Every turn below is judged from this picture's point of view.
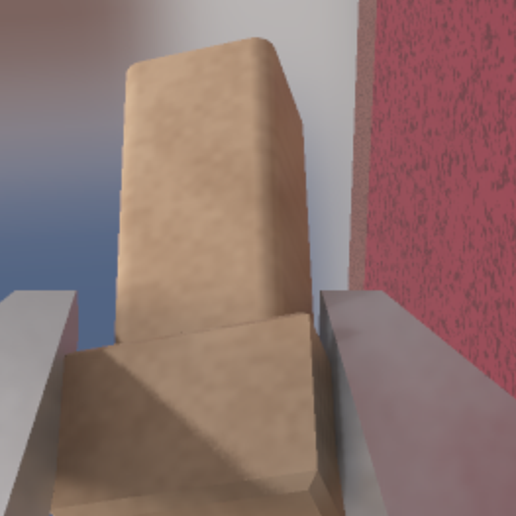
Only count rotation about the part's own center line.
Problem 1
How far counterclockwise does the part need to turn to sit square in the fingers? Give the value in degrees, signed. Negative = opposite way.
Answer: -17
